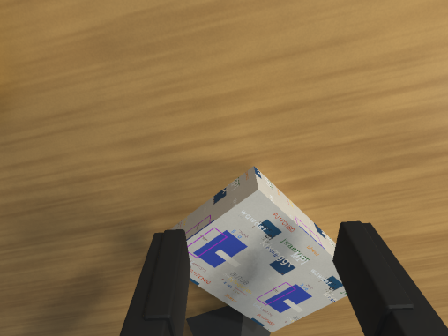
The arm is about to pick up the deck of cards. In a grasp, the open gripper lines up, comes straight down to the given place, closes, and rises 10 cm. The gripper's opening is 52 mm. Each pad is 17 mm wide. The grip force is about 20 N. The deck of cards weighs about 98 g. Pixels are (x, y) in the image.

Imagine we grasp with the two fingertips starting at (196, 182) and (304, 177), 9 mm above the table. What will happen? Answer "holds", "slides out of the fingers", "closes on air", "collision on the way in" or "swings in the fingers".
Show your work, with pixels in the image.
Way in: clear.
The fingers overlap it by 10 mm from their tips.
They meet a corner or a slope.
That's too steep for friction to hold.
Answer: slides out of the fingers
